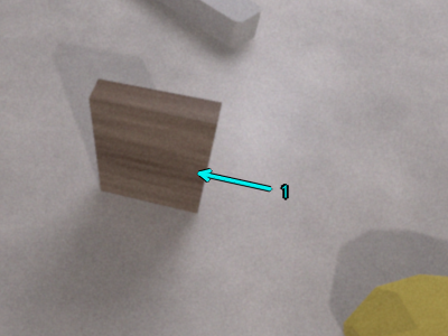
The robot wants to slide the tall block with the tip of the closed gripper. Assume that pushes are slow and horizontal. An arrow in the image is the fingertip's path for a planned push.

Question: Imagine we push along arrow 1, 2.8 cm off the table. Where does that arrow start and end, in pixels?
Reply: From [269, 188] to [200, 173]

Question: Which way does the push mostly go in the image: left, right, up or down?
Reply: left

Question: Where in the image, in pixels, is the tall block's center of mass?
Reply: [152, 152]

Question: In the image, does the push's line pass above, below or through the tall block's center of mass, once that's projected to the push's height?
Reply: Through it

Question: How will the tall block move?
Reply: It slides along with almost no turn.
